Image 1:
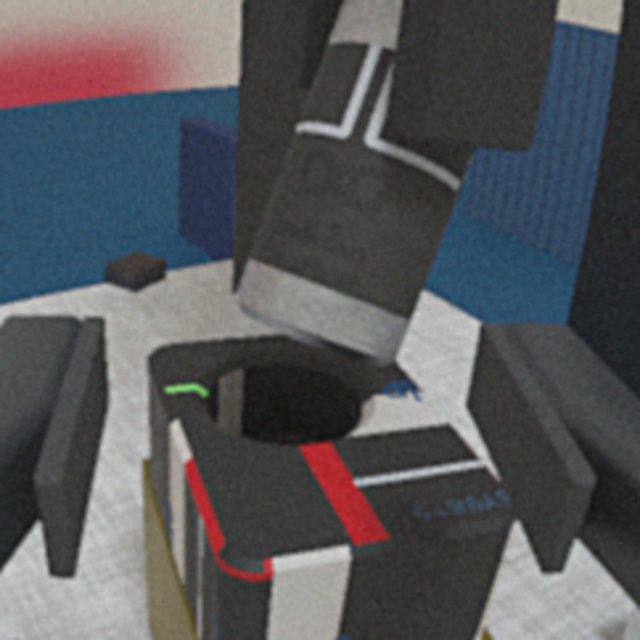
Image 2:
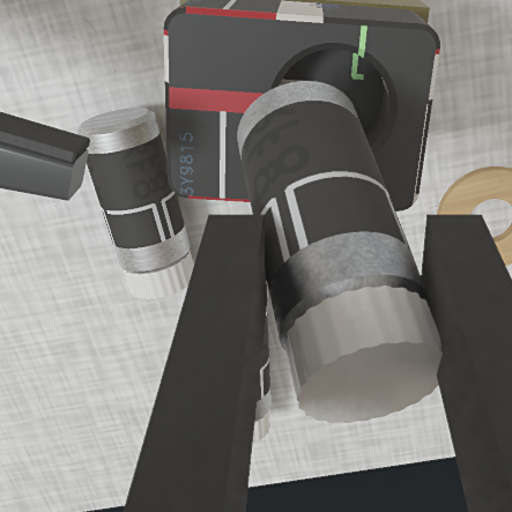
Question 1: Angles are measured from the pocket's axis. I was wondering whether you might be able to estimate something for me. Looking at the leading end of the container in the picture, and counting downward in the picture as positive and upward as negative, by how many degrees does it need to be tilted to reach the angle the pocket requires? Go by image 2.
+24°
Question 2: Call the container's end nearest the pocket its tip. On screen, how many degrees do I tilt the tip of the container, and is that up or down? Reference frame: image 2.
24°, down
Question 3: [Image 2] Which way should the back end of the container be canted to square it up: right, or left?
It should be canted left.
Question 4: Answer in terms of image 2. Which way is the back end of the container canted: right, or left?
It's canted right.
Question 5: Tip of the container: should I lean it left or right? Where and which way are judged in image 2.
Right.
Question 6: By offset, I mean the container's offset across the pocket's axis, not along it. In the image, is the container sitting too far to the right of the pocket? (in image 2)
No
